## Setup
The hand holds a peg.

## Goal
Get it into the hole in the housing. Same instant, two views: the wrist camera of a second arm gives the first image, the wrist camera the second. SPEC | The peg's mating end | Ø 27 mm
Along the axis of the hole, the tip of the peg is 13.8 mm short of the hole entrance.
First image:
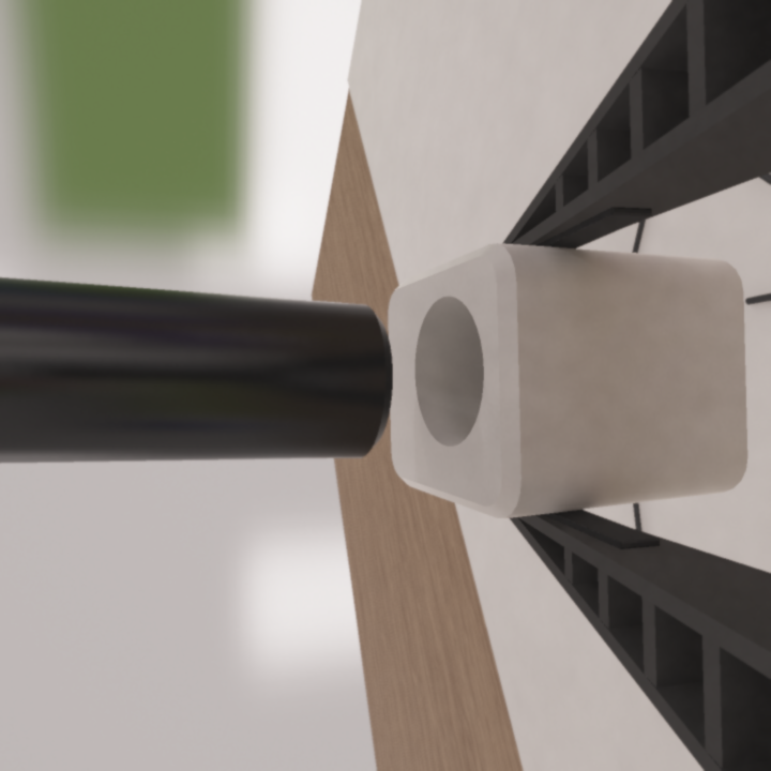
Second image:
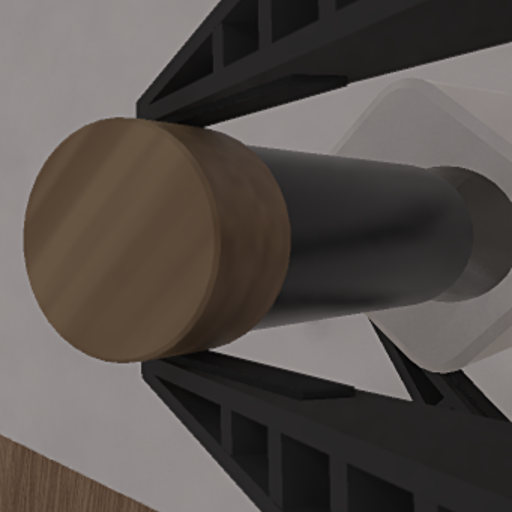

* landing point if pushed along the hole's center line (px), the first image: (439, 380)
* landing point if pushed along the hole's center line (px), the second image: (427, 231)
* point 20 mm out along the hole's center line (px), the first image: (340, 373)
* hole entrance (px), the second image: (442, 234)
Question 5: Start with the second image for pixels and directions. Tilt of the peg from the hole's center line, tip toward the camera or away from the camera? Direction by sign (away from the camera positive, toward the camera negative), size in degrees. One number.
2
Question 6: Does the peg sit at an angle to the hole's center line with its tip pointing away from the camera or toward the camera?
away
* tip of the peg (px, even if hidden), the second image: (399, 235)
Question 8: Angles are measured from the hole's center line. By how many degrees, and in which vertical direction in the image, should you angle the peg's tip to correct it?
3° up
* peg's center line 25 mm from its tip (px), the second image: (341, 236)
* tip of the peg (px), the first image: (370, 381)
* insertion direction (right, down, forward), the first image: [0.93, -0.02, 0.36]
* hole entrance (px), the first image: (445, 371)
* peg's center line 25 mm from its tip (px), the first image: (225, 377)
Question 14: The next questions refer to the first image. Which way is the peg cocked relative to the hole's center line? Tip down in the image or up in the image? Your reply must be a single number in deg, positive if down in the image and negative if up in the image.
3
